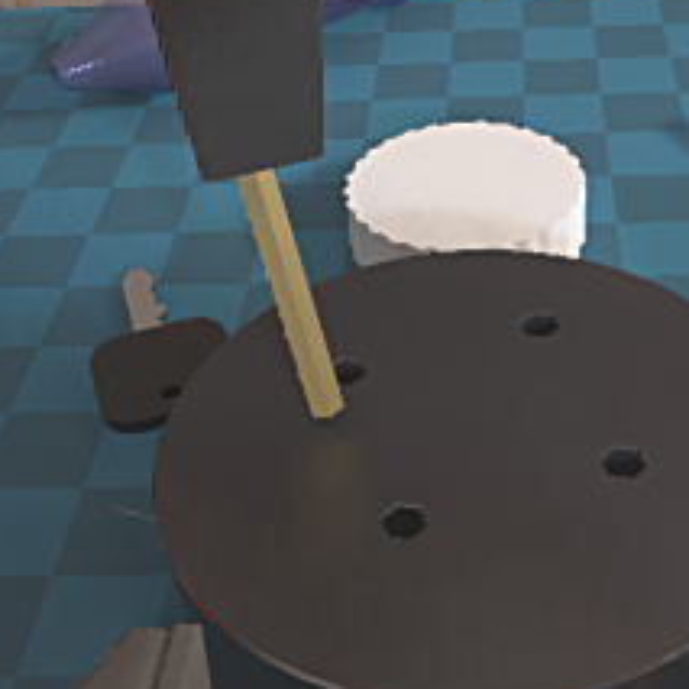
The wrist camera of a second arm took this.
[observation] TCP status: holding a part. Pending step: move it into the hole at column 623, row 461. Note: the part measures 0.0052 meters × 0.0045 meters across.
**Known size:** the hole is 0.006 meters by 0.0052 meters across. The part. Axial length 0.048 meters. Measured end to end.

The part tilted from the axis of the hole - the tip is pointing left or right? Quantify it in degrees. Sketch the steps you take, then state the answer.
Tip at (327,408)
30 mm back along its center line: (268,220)
If it were straight, that would be at (297,229)
The difference has a component of 31.3 px left
At about 8.04 px/mm, that's 31.3 / 8.04 = 3.9 mm
Its top leans asin(3.9 / 30) = 7° that way, so its tip points right
Answer: right, 7°
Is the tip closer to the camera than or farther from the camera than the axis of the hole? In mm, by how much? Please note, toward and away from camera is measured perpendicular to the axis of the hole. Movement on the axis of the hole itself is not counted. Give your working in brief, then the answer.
Tip at (327,408), hole at (623,461)
Gap along the axis ≈ 1.9 mm
Pushed straight in, it lands at (329,418)
Its miss has a component of 58.9 px farther from the camera
Scale that way ≈ 5.05 px/mm
Offset = 58.9 / 5.05 = 11.7 mm
Answer: farther, 11.7 mm
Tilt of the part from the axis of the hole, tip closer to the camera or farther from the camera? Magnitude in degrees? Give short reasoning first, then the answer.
Tip at (327,408)
30 mm back along its center line: (268,220)
If it were straight, that would be at (297,229)
The difference has a component of 13.5 px farther from the camera
At about 4.57 px/mm, that's 13.5 / 4.57 = 3.0 mm
Its top leans asin(3.0 / 30) = 6° that way, so its tip points closer to the camera
Answer: closer, 6°
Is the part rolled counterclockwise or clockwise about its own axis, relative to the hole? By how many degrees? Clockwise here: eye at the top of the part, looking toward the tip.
Unclear from this view: probably between 12° clockwise and 16° counterclockwise. A closer look or another angle would help.
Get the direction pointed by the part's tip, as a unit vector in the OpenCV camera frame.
[0.18, 0.78, 0.60]
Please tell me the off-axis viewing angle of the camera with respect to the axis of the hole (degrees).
45°
